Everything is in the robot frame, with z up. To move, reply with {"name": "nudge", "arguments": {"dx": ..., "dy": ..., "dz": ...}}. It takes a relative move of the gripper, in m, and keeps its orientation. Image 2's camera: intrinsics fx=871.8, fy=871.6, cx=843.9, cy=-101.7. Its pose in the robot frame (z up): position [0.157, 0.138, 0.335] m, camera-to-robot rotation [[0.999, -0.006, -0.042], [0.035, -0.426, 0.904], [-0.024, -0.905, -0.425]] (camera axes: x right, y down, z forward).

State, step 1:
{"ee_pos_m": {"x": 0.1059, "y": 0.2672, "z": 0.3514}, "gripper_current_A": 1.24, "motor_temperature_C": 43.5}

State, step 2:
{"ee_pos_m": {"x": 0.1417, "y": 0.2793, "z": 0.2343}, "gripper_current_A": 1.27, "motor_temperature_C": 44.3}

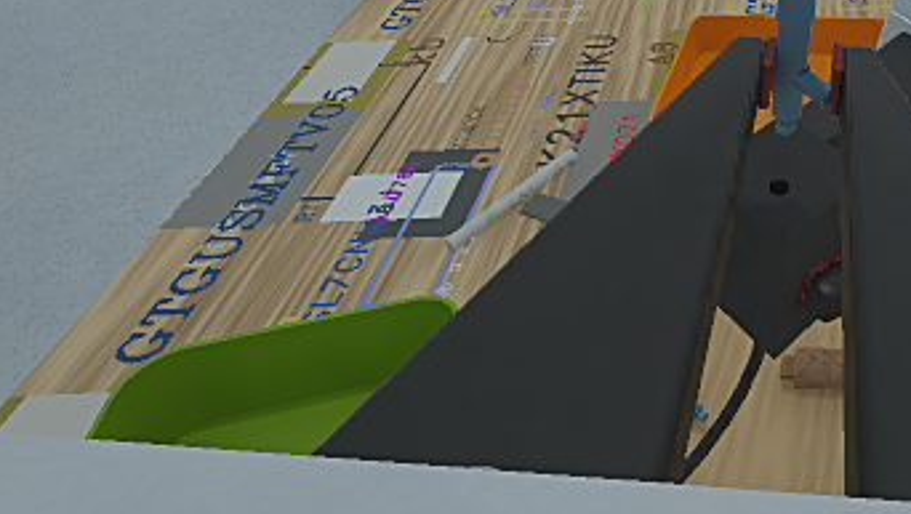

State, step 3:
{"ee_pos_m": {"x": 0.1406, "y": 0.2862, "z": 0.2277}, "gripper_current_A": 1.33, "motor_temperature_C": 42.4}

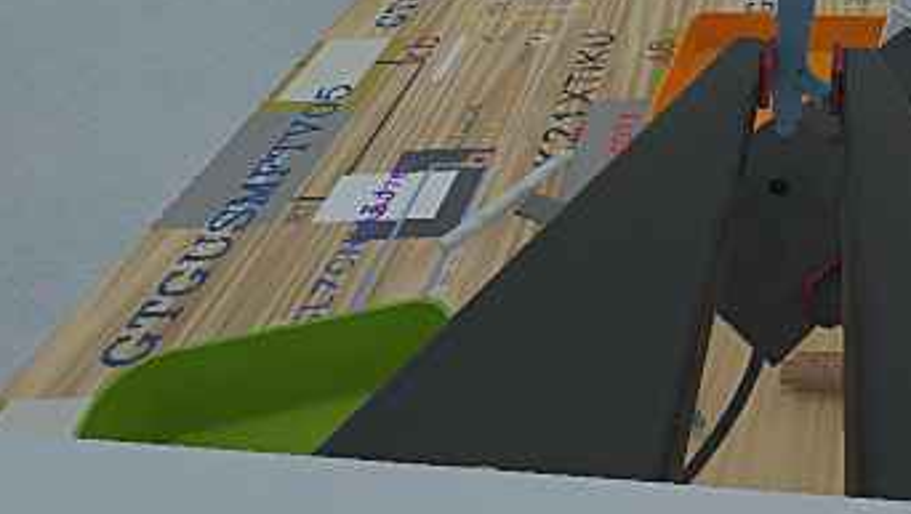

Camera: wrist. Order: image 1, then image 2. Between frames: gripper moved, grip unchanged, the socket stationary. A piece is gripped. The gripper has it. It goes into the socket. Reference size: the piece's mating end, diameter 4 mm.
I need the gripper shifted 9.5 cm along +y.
{"name": "nudge", "arguments": {"dx": 0.0000, "dy": 0.0950, "dz": 0.0000}}
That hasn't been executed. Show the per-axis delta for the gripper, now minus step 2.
{"x": -0.0011, "y": 0.0069, "z": -0.0066}
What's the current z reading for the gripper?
0.2277
